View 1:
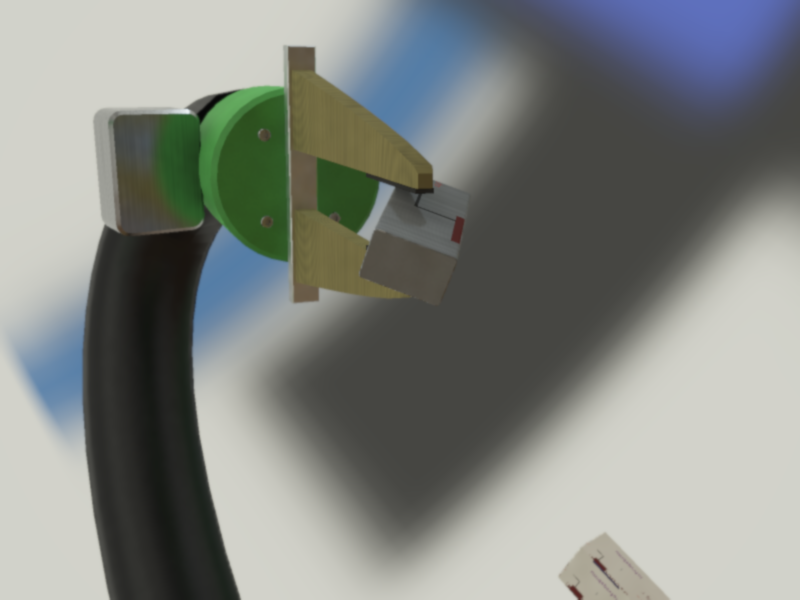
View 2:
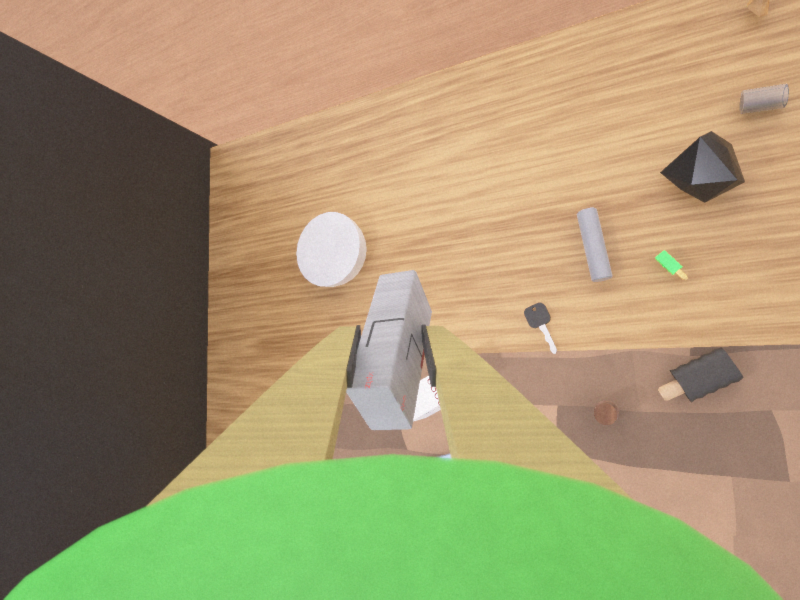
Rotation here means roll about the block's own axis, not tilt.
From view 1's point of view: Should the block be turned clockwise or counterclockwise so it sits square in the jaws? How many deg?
counterclockwise, 19°
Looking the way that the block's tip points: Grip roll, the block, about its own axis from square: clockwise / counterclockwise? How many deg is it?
counterclockwise, 19°
